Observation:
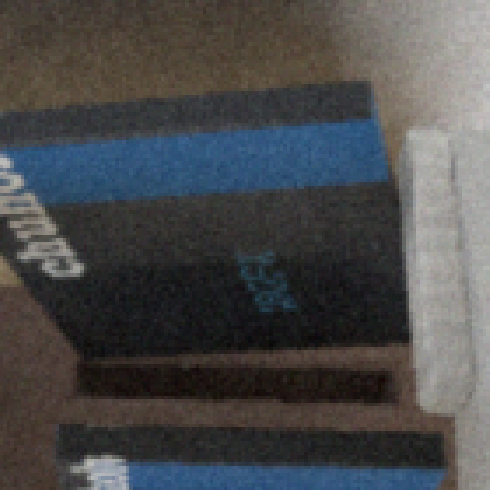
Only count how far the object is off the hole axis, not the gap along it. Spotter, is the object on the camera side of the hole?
Yes
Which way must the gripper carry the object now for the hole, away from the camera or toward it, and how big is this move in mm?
Away from the camera, 1 mm.
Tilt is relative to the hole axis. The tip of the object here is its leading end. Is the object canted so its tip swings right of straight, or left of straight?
Right
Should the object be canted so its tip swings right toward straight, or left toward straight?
Left
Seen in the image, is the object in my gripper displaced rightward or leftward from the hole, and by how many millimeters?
Rightward, 1 mm
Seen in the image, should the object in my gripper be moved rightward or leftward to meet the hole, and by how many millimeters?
Leftward, 1 mm
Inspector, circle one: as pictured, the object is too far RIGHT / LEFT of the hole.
Right
